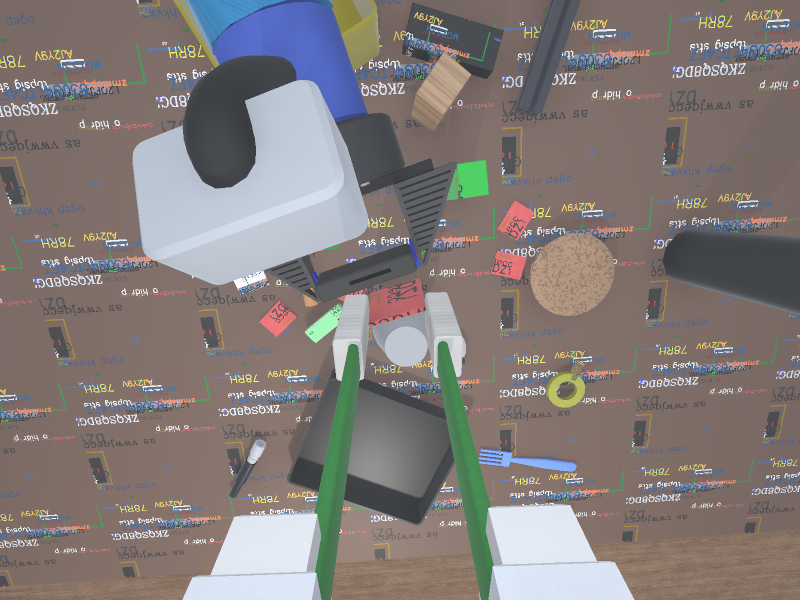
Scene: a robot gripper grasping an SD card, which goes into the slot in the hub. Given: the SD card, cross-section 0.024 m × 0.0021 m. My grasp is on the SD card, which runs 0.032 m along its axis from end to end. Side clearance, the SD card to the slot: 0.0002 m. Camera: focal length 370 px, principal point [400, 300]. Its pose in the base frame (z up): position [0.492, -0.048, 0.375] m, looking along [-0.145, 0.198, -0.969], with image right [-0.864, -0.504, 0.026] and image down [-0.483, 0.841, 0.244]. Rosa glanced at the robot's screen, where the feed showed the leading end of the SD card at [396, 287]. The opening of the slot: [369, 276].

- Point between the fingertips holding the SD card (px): [397, 310]
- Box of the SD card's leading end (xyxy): [371, 277, 420, 295]
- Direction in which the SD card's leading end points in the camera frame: [-0.02, -0.41, 0.91]
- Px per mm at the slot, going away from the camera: 1.7
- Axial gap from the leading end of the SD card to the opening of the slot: 27.6 mm
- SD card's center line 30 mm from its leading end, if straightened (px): [400, 318]
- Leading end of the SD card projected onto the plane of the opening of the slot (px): [392, 265]

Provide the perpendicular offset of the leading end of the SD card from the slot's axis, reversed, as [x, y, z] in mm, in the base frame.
[7.7, 12.1, -1.0]

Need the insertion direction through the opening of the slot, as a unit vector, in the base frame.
[0.16, -0.18, -0.97]

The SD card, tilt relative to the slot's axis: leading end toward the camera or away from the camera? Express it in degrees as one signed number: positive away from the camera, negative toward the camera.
+4

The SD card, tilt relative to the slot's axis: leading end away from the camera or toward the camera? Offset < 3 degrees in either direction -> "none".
Away

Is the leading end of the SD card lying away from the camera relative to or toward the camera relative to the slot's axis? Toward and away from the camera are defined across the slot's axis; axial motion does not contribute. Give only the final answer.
Toward

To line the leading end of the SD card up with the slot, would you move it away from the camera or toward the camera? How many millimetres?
Away, 6.0 mm

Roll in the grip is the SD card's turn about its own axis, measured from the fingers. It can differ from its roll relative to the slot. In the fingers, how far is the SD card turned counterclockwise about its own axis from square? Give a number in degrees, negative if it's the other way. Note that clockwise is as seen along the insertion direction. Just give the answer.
+16

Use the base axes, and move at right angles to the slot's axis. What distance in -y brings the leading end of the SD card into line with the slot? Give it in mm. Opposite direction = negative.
-12.1

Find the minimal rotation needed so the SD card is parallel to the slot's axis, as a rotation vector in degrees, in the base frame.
[-2, -4, 1]
